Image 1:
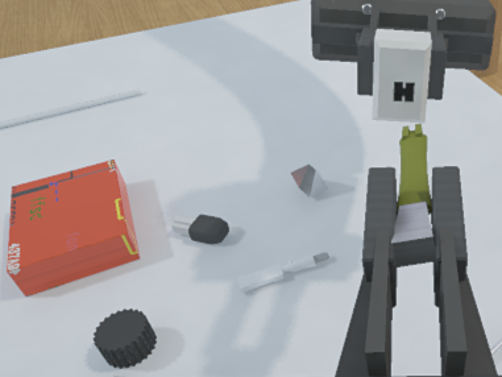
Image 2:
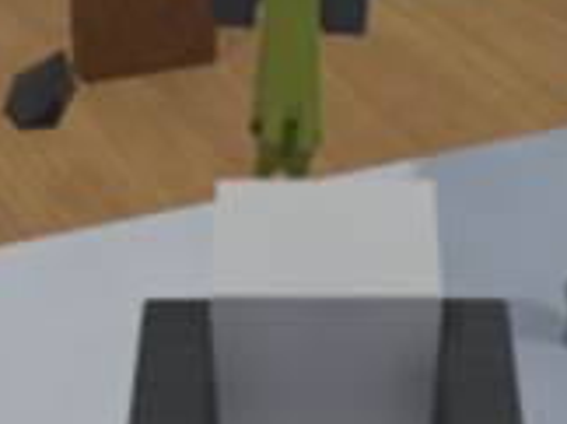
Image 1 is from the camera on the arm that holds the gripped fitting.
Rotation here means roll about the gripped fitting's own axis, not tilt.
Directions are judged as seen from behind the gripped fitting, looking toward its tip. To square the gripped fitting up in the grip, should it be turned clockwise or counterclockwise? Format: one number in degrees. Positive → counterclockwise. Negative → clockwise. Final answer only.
-10

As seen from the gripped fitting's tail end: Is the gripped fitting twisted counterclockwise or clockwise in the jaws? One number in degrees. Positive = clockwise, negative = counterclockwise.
-10

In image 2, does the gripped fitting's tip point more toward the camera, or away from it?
toward
